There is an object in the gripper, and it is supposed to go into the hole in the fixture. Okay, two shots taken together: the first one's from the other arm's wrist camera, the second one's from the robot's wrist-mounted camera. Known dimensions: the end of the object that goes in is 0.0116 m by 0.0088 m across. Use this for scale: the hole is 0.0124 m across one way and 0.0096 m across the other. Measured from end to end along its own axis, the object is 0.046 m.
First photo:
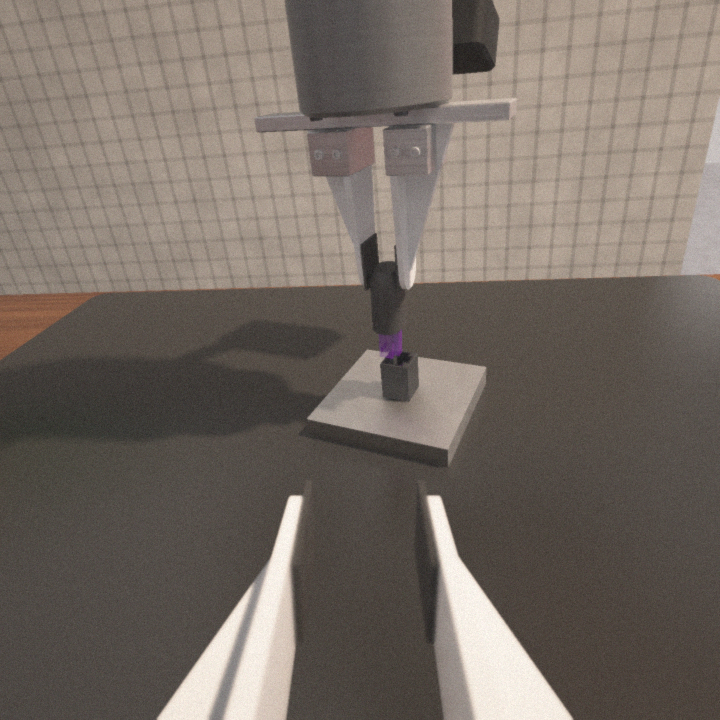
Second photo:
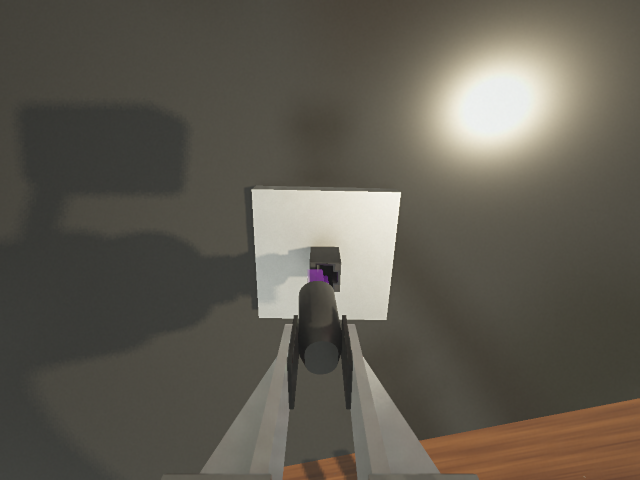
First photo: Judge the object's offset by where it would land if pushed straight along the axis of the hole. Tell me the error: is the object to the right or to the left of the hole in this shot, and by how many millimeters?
To the left, 4.1 millimeters
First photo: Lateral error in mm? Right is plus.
-4.1 mm
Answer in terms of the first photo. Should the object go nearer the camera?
Yes
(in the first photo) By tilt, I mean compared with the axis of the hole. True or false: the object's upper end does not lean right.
false
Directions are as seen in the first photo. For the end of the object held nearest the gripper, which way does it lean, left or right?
right
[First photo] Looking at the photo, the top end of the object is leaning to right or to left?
right
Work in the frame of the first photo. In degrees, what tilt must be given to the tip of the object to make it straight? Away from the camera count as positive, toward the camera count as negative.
-4°
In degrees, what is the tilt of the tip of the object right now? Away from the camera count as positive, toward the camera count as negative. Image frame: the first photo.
+4°
